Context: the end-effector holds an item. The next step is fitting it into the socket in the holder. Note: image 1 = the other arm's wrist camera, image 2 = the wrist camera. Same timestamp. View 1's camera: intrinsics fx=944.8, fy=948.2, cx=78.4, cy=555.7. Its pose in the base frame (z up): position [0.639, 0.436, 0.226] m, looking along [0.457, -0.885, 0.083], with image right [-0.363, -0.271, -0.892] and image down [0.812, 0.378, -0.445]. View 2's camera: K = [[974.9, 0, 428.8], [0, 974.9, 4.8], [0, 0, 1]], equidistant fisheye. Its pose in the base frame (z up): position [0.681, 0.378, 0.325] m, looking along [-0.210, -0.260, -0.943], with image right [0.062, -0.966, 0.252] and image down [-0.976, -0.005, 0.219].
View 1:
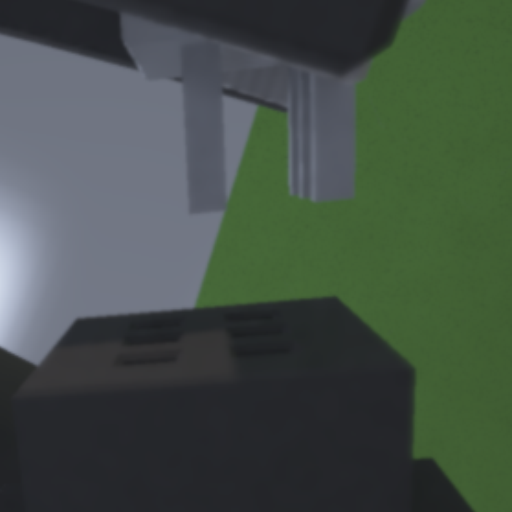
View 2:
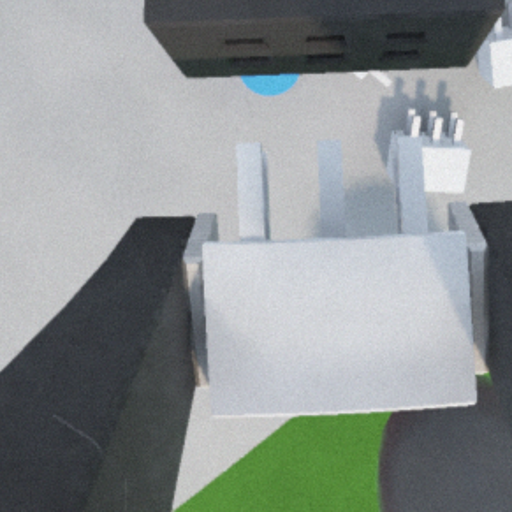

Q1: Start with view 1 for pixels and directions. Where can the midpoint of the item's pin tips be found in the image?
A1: (261, 201)
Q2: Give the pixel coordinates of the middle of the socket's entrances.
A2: (205, 334)
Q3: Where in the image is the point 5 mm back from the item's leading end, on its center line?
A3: (259, 126)
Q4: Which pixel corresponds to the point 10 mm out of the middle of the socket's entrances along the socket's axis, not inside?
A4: (198, 196)
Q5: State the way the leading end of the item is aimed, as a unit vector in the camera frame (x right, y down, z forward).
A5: [0.10, 0.93, 0.37]
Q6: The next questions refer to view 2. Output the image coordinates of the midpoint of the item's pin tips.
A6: (329, 146)
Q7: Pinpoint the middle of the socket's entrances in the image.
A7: (325, 50)
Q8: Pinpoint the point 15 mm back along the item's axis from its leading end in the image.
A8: (336, 290)
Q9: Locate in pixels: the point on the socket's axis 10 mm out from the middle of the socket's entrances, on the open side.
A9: (330, 148)
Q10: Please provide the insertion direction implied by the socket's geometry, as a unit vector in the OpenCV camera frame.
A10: [-0.06, -0.96, 0.26]
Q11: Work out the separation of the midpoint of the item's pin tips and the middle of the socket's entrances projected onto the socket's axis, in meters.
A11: 0.009
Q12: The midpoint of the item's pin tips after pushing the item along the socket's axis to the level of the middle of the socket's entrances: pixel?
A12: (325, 59)
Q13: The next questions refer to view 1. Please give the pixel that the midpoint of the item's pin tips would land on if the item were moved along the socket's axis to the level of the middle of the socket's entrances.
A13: (265, 329)
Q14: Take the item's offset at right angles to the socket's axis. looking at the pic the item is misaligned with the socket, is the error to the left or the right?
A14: to the right
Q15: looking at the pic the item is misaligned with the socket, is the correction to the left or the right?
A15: to the left
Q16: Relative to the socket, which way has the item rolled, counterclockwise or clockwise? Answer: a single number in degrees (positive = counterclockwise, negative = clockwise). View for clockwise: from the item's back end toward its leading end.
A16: 0
